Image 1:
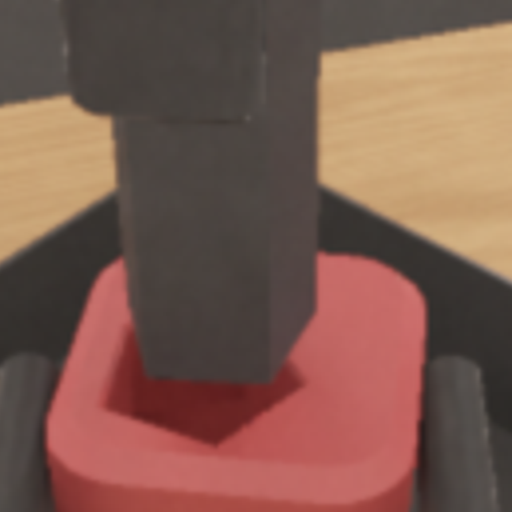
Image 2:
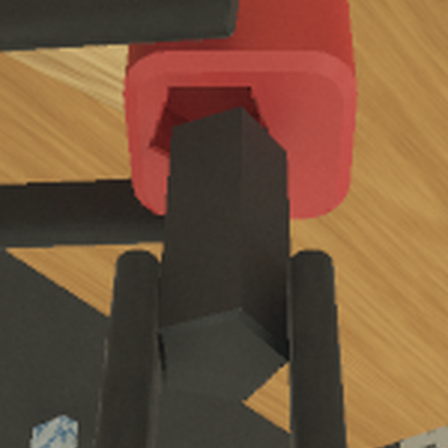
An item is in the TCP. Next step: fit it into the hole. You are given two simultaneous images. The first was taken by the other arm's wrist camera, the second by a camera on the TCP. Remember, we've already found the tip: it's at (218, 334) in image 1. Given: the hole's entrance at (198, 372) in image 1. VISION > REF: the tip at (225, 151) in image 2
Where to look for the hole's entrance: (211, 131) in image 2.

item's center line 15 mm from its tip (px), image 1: (213, 204)
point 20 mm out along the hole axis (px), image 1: (193, 199)
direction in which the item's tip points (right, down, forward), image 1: [0.00, 0.75, 0.66]
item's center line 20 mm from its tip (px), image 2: (223, 236)
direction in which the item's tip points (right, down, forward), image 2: [0.01, -0.72, 0.69]
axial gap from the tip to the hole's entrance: 3.1 mm
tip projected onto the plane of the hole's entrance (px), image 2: (225, 139)
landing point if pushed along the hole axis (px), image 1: (218, 358)
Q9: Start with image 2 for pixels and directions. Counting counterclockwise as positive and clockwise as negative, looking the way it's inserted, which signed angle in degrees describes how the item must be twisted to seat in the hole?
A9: -20°
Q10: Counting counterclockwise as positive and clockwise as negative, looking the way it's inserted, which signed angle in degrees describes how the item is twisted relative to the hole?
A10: 20°
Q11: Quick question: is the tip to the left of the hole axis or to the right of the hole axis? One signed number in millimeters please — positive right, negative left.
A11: 2.4
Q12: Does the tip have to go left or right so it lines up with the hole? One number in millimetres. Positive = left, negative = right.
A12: 2.4
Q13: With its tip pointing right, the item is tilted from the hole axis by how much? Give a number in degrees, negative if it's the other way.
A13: 0
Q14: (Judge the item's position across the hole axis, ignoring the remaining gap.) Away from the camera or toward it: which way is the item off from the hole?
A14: away
